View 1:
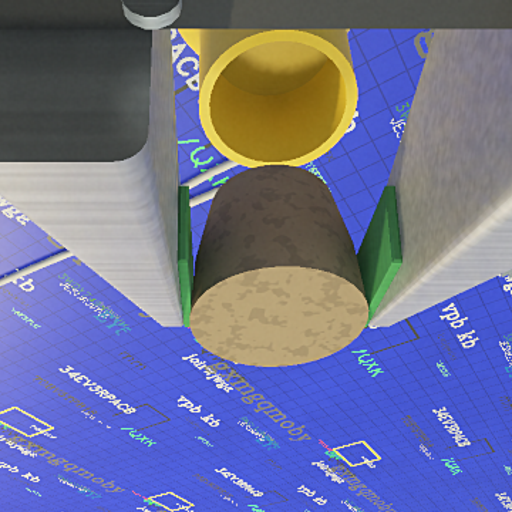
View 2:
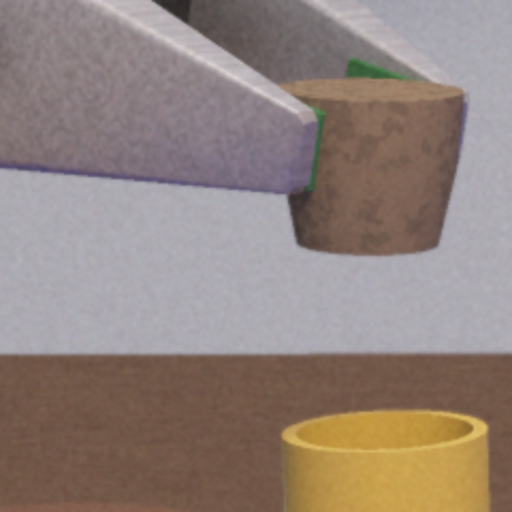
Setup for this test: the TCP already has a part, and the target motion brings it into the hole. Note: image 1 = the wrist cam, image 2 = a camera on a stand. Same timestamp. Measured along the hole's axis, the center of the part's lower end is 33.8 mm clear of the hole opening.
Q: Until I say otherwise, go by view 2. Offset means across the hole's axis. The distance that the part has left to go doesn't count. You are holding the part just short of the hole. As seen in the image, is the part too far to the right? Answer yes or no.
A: No

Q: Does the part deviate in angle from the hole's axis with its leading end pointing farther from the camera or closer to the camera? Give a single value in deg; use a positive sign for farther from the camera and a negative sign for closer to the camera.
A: +2

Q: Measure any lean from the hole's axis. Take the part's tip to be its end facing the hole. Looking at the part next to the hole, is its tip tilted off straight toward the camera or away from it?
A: Its tip is tilted off away from the camera.

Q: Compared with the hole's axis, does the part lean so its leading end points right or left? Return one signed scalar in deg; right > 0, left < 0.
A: -3

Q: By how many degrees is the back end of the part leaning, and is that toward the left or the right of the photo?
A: 3°, toward the right.

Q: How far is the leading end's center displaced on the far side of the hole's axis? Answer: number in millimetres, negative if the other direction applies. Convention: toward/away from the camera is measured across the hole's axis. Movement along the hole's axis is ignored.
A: -2.2

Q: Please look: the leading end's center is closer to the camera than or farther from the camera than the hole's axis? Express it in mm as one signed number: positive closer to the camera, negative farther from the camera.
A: +2.2
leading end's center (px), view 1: (271, 211)
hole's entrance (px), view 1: (277, 107)
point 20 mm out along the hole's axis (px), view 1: (282, 165)
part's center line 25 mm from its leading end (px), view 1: (277, 313)
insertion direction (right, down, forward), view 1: [0.00, -0.85, 0.53]
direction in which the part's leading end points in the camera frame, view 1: [0.00, -0.88, 0.48]
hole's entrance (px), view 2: (385, 430)
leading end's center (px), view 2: (367, 243)
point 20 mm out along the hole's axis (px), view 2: (381, 318)
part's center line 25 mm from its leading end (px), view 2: (370, 100)
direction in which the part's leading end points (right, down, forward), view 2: [-0.03, 0.99, 0.13]
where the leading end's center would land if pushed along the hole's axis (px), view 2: (373, 433)
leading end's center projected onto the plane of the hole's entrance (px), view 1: (264, 106)
